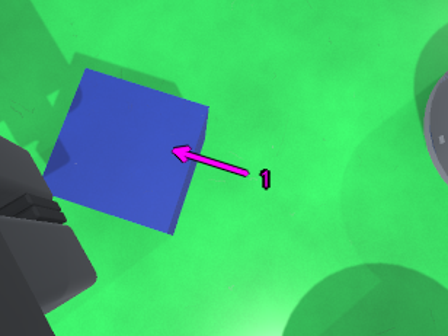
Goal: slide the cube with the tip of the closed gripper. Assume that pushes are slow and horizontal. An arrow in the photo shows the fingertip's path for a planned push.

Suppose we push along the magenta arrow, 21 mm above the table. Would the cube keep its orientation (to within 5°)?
No
